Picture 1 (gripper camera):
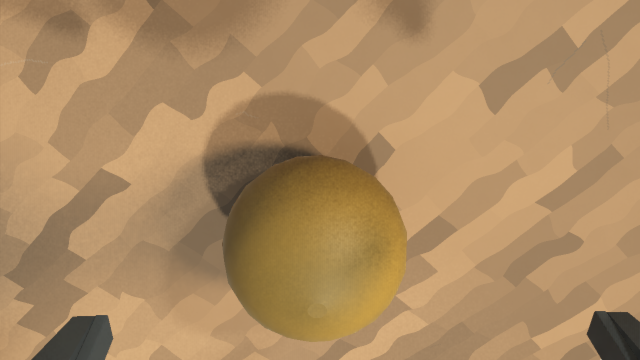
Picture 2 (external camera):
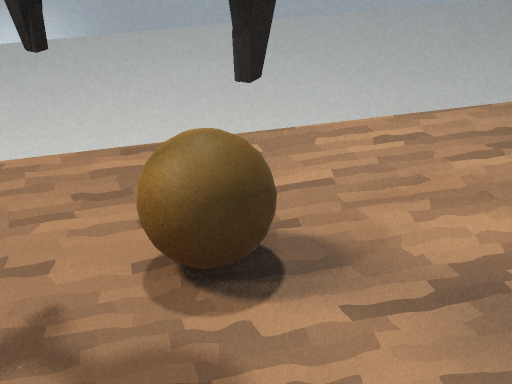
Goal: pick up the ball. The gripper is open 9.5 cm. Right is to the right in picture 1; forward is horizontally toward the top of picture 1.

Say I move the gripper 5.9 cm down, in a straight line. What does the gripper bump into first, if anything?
Nothing

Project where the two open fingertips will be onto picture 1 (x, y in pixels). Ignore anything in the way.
(172, 177) and (499, 177)

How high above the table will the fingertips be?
3.6 cm

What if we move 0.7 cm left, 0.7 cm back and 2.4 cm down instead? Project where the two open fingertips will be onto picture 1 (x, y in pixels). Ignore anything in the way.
(117, 277) and (510, 275)
